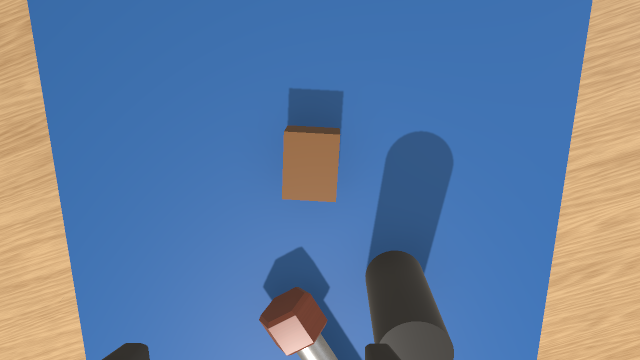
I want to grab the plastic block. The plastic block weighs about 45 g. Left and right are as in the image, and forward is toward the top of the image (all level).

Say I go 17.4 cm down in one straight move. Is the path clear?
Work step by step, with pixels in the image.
Path of the gripper's tip: (256, 357) to (301, 175)
Height above the table: 23.5 cm to 6.1 cm
Nothing is in the way.
Answer: Yes.
